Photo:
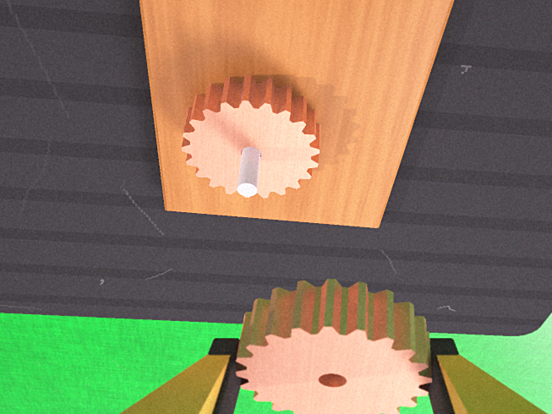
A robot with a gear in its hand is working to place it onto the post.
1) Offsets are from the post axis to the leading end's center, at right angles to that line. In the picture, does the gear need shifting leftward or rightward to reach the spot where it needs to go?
It needs shifting leftward.

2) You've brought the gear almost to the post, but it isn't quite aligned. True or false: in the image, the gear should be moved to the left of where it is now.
True

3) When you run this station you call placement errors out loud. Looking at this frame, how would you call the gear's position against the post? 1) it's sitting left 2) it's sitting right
2

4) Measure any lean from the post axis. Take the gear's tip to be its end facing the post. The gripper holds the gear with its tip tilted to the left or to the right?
The tip is tilted to the right.

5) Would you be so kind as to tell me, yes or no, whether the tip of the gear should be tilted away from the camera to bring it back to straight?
No

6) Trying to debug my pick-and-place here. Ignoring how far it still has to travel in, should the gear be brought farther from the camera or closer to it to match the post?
Farther

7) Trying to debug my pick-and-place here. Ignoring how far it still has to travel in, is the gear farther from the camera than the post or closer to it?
Closer

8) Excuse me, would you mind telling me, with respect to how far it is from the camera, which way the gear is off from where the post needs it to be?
Too near the camera
